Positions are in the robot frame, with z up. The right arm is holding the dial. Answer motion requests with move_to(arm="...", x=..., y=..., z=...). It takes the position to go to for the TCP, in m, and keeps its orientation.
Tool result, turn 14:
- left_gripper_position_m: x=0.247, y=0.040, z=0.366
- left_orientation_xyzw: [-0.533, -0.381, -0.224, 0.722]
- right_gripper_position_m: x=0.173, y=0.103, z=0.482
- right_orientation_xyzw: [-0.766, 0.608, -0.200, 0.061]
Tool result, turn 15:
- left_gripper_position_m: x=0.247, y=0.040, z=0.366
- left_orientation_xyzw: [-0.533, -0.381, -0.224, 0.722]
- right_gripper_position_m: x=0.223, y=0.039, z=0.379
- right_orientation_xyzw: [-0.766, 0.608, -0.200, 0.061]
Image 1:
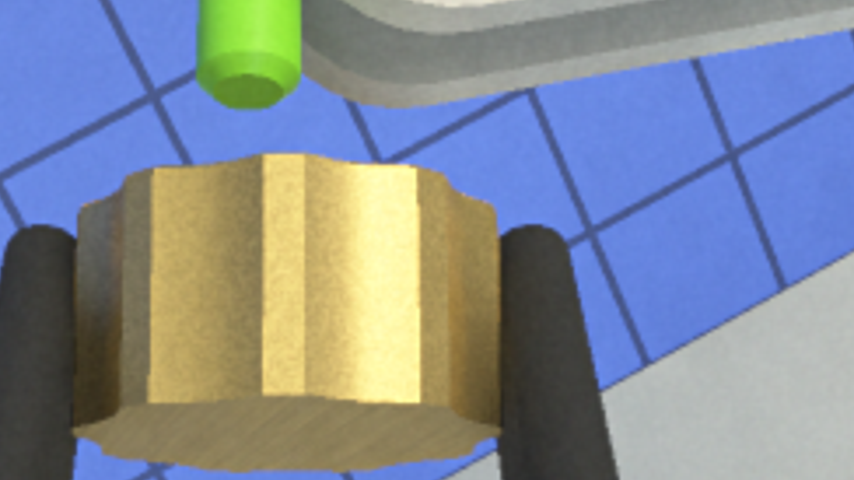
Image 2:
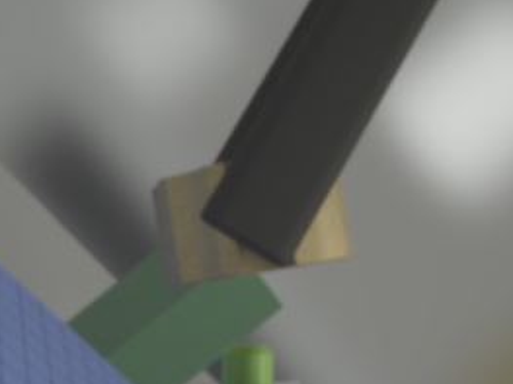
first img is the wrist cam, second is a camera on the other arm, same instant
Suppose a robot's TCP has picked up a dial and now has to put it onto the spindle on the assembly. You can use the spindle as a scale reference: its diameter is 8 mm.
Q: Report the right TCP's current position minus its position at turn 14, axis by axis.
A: x=0.050, y=-0.064, z=-0.103
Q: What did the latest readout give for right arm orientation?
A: [-0.766, 0.608, -0.200, 0.061]
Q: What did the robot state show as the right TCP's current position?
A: x=0.223, y=0.039, z=0.379
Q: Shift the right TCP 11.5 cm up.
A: move_to(arm="right", x=0.223, y=0.039, z=0.494)
